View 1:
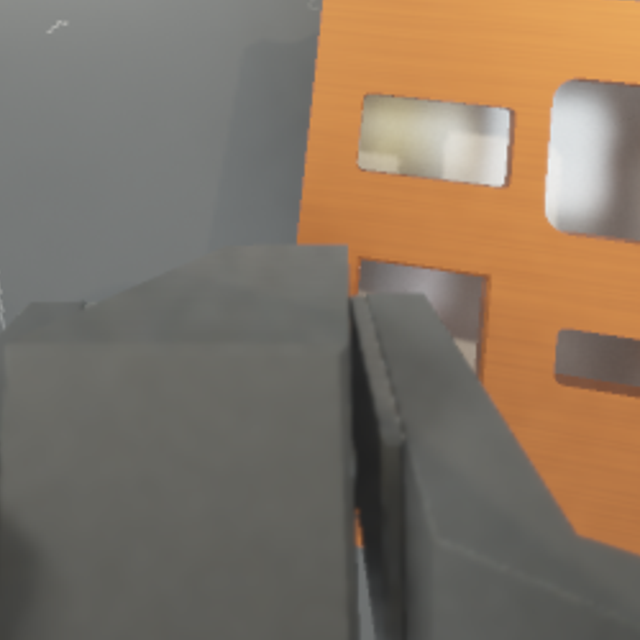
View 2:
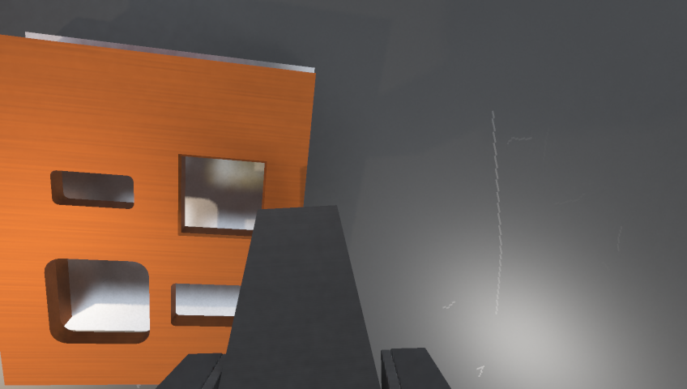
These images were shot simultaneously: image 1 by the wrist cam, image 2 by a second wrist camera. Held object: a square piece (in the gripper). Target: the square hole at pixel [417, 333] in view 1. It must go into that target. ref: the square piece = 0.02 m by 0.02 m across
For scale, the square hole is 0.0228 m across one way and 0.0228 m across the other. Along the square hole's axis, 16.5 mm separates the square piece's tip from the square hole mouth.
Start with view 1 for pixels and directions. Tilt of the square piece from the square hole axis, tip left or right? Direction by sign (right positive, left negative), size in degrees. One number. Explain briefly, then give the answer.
Tip at (288, 308)
50 mm back along its center line: (242, 398)
If it were straight, that would be at (216, 449)
The difference has a component of 24.6 px right
At about 10.73 px/mm, that's 24.6 / 10.73 = 2.3 mm
Its rear end leans asin(2.3 / 50) = 3° that way, so its tip points left
Final answer: -3
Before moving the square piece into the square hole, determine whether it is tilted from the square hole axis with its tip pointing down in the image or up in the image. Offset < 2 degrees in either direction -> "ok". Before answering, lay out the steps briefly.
Tip at (288, 308)
50 mm back along its center line: (242, 398)
If it were straight, that would be at (216, 449)
The difference has a component of 51.8 px up in the image
At about 11.54 px/mm, that's 51.8 / 11.54 = 4.5 mm
Its rear end leans asin(4.5 / 50) = 5° that way, so its tip points down in the image
Final answer: Down
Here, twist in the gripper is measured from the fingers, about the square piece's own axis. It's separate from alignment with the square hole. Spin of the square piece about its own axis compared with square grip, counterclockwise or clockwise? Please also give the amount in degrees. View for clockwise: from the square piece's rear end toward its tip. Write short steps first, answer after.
Across its tip, its midline runs from (231, 308) to (347, 307)
Square in the fingers, that would run from (231, 308) to (347, 307)
So it's rolled about 0°
Final answer: 0 degrees
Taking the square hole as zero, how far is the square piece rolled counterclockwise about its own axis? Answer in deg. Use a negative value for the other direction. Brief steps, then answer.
Across its tip, its midline runs from (231, 308) to (347, 307)
Matched to the square hole, that would run from (231, 299) to (346, 316)
So it's rolled about 8° counterclockwise
Final answer: 8
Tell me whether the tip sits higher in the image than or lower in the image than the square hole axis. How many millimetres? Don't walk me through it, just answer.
7.8 mm higher
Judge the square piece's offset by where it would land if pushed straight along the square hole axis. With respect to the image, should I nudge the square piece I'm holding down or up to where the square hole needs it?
down
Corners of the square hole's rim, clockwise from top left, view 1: (360, 260), (487, 278), (477, 410), (348, 388)
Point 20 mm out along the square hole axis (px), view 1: (424, 372)
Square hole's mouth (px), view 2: (222, 198)
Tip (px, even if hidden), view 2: (299, 241)
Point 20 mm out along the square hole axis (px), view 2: (211, 222)
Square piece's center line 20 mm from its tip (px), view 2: (300, 283)
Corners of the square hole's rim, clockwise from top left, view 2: (180, 156), (264, 163), (259, 237), (180, 233)
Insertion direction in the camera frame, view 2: [-0.14, -0.29, 0.95]
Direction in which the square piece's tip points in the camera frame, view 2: [-0.10, -0.38, 0.92]
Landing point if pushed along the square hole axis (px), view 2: (296, 220)
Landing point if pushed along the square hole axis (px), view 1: (300, 285)
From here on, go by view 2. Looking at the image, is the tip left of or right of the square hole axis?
Right
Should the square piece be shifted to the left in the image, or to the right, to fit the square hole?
It should be shifted to the left.
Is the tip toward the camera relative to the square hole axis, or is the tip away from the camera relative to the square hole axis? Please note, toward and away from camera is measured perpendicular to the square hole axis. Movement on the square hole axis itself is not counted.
Away
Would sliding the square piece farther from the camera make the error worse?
Yes
